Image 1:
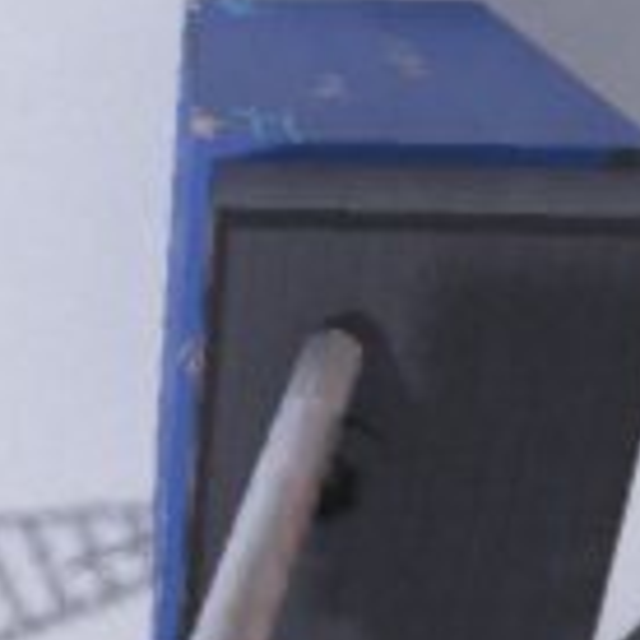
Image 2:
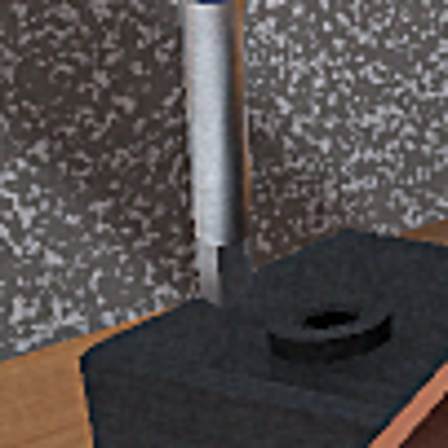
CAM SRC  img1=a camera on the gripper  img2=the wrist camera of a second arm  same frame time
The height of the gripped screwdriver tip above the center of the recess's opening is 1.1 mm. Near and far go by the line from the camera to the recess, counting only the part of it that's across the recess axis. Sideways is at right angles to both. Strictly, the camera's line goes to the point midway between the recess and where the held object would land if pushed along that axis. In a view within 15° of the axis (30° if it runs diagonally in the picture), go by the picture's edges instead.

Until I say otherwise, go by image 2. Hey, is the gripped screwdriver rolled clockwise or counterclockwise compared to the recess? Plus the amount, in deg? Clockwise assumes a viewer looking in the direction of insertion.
0°
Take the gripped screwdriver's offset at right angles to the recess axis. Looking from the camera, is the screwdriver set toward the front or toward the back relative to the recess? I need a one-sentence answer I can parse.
It is set toward the back.
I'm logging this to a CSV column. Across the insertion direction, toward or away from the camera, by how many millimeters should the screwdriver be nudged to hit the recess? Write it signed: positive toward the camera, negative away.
8.8
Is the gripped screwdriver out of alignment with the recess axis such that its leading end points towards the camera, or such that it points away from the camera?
Away
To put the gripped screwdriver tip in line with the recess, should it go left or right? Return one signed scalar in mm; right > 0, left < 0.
10.1
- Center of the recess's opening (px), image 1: x=327, y=493
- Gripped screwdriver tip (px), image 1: x=333, y=353
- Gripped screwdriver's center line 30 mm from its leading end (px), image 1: x=251, y=580
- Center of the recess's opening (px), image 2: x=328, y=315
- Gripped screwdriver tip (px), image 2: x=227, y=292
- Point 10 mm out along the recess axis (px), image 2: x=318, y=229
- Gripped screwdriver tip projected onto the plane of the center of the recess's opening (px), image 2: x=228, y=301
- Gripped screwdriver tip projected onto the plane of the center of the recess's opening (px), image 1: x=332, y=349
